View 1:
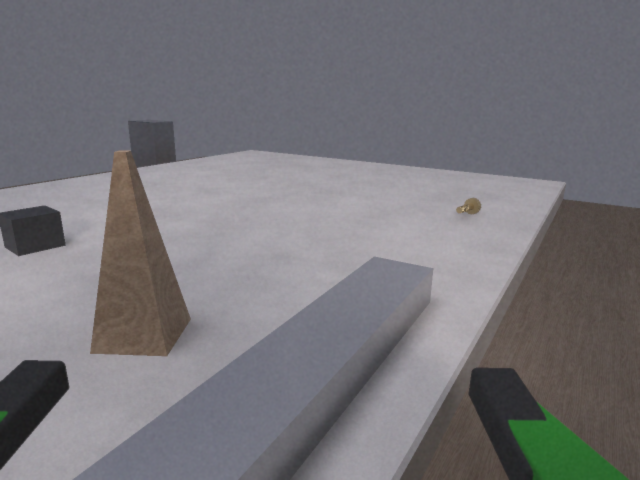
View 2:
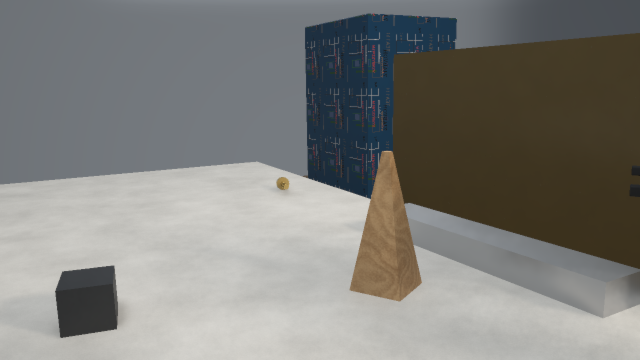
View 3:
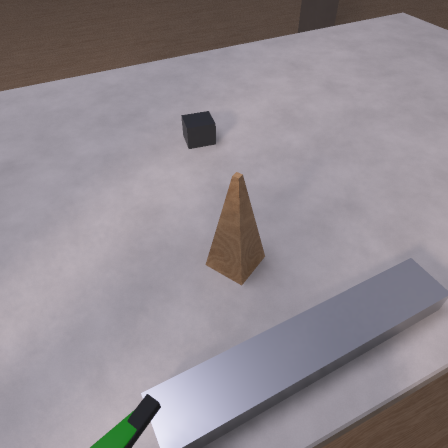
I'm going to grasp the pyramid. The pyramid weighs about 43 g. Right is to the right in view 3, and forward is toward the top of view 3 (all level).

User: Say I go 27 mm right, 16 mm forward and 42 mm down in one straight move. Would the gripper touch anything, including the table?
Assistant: No
